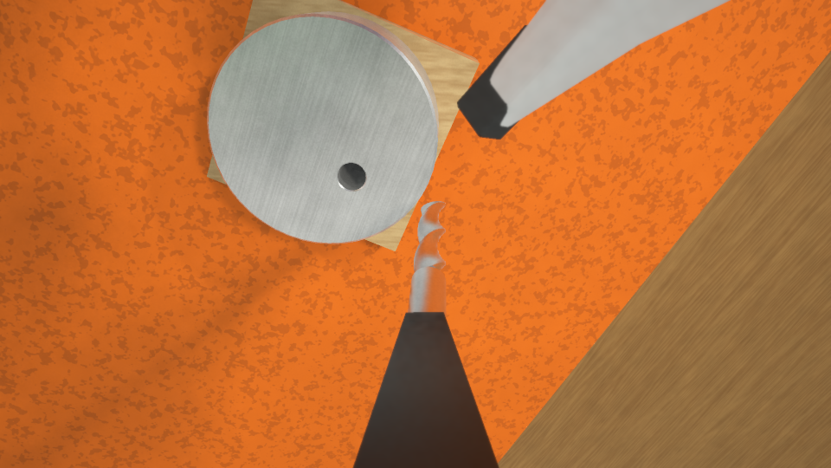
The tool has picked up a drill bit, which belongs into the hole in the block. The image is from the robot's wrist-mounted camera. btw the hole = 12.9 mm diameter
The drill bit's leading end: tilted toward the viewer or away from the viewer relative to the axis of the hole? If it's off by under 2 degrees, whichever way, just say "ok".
ok
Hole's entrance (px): (351, 177)
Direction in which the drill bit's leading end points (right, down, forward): [0.05, -0.41, 0.91]
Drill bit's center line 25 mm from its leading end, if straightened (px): (431, 230)
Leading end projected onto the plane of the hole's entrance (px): (433, 196)
